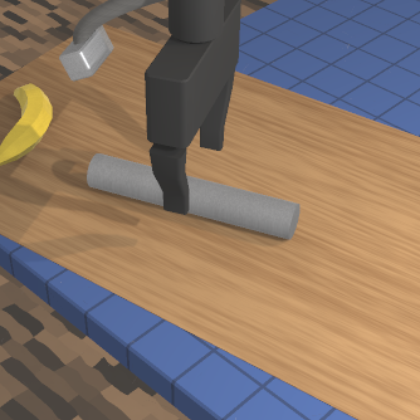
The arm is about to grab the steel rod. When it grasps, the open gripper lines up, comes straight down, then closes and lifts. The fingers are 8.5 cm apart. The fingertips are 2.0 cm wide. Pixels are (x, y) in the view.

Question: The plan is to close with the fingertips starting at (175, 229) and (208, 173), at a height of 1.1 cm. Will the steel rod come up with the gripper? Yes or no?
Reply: Yes
